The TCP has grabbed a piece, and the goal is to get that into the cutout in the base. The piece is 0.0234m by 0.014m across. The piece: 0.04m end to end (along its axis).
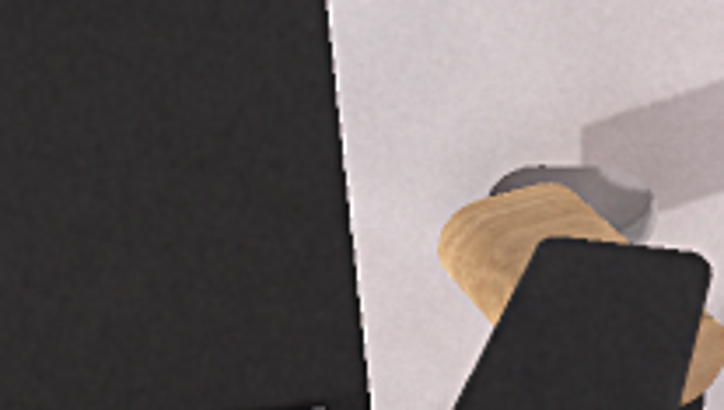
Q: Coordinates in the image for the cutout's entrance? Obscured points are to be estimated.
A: (572, 215)

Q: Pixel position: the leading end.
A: (512, 232)

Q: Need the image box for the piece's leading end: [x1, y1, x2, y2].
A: [438, 183, 580, 281]

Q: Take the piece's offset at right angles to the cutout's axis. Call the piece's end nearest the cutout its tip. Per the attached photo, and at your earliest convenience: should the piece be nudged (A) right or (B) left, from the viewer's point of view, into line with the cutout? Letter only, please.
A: A

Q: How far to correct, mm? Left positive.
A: -9.0 mm

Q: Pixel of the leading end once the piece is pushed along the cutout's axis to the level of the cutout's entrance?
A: (513, 213)

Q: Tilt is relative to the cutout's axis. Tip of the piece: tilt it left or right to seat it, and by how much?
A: Right by 28°

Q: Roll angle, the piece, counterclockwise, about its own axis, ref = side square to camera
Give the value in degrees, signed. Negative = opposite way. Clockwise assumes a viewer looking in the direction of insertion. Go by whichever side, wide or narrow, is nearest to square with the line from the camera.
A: -34

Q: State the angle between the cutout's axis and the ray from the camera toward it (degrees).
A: 30°

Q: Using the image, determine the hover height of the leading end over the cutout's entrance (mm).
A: 5.7 mm

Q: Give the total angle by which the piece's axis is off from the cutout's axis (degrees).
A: 28°
